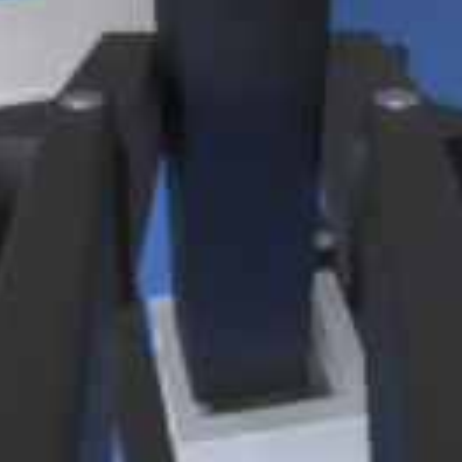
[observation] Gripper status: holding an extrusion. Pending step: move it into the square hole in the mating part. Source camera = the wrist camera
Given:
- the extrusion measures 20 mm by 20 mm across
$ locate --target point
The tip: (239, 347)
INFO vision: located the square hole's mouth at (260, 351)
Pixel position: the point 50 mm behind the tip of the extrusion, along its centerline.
(237, 138)
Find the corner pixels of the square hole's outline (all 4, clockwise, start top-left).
(192, 317), (304, 300), (333, 387), (212, 406)
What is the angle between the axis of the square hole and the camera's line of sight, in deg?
43 degrees
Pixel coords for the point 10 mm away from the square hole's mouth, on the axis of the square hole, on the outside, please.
(258, 310)
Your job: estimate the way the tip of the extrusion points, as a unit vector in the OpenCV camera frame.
[0.07, 0.76, 0.64]
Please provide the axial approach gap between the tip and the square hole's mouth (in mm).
1.5 mm
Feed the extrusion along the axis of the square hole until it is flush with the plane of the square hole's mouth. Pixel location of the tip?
(239, 353)
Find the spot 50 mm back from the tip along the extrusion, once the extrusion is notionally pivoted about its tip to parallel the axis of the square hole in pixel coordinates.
(223, 114)
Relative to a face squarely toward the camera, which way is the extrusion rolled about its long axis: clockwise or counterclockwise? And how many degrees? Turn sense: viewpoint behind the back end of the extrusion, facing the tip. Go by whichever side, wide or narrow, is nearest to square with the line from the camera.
Counterclockwise, 12 degrees
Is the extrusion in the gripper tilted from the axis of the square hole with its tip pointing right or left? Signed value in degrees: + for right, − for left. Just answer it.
-2
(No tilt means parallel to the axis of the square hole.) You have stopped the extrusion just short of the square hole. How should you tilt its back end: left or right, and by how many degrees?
Left, 2°
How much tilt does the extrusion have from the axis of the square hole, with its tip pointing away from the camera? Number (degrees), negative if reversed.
+6
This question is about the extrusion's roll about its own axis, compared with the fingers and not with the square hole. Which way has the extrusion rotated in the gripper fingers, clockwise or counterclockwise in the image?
Counterclockwise
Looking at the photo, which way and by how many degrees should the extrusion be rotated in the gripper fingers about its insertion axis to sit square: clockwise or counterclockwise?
clockwise, 12°
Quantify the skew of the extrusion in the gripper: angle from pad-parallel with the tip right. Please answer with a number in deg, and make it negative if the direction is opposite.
0
